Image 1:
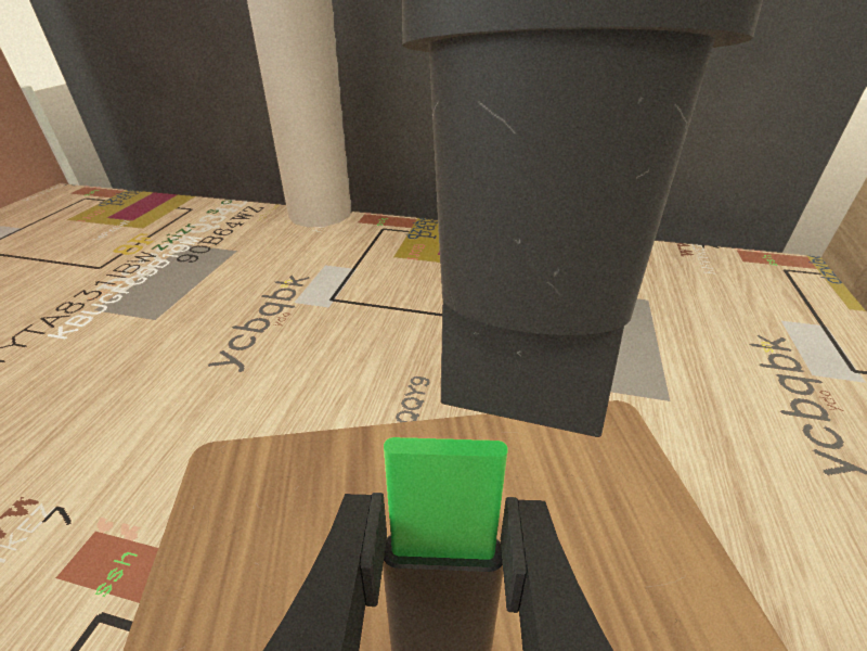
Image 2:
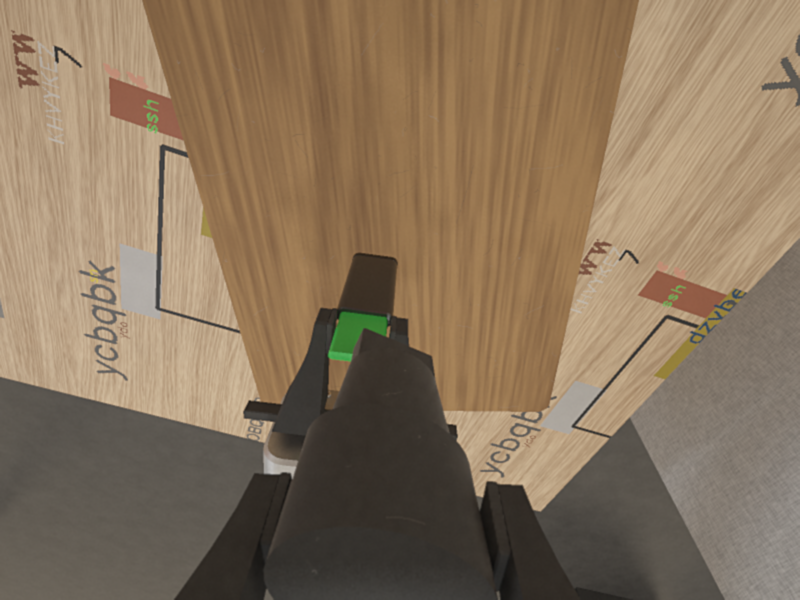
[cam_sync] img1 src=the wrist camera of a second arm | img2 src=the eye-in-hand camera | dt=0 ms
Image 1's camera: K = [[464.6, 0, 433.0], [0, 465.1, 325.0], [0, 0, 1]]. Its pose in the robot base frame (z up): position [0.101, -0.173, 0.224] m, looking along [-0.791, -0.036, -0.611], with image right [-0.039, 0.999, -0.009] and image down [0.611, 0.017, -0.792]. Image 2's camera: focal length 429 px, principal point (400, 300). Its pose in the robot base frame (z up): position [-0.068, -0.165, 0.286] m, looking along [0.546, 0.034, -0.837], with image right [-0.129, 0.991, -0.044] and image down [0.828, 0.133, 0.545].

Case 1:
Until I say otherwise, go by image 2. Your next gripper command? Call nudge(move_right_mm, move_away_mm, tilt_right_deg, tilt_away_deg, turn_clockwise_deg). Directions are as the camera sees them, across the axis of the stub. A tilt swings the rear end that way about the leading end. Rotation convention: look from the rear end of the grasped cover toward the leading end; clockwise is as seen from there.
nudge(-14.2, 7.7, 0, 7, -17)
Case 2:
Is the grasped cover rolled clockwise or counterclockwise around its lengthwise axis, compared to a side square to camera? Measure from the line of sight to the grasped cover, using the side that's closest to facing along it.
Clockwise
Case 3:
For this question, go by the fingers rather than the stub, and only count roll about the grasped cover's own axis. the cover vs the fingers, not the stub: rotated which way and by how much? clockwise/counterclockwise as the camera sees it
clockwise, 22.4°
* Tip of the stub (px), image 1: (445, 446)
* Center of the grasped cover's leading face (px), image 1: (521, 404)
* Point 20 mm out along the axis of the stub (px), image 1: (447, 358)
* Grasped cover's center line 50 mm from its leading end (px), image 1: (553, 116)
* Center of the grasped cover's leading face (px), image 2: (393, 352)
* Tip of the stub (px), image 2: (356, 358)
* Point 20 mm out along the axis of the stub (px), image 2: (349, 391)
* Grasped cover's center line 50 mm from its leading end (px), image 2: (390, 437)
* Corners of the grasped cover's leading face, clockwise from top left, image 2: (363, 326), (433, 355), (421, 377), (353, 349)
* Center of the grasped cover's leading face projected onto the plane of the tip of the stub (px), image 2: (393, 347)
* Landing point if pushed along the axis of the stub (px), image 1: (519, 419)
